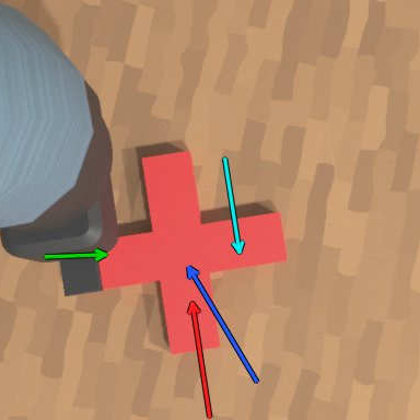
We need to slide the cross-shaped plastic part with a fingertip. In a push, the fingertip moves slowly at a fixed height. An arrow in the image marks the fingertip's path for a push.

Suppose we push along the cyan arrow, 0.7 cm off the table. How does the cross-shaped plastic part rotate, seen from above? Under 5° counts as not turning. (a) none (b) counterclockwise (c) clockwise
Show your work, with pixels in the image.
The push goes from (225, 159) to (239, 251).
In the image, it goes mostly down.
The center of mass is at (181, 252).
The push's line passes right of the center of mass.
Pushing down, right of the center of mass, turns it clockwise.
Answer: c
